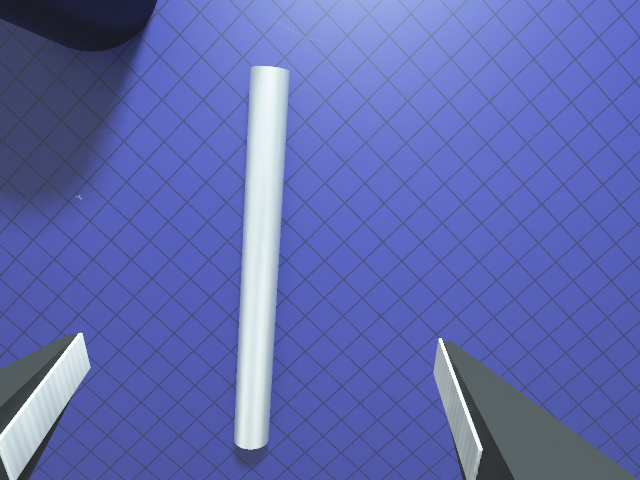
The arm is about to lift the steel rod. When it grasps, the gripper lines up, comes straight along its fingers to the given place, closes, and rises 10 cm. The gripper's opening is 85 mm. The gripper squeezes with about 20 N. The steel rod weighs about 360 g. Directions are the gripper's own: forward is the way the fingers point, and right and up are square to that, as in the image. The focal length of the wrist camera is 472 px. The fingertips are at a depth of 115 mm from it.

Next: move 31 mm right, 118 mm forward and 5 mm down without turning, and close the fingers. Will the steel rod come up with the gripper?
No.

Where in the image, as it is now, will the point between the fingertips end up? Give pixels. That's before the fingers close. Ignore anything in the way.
(355, 202)
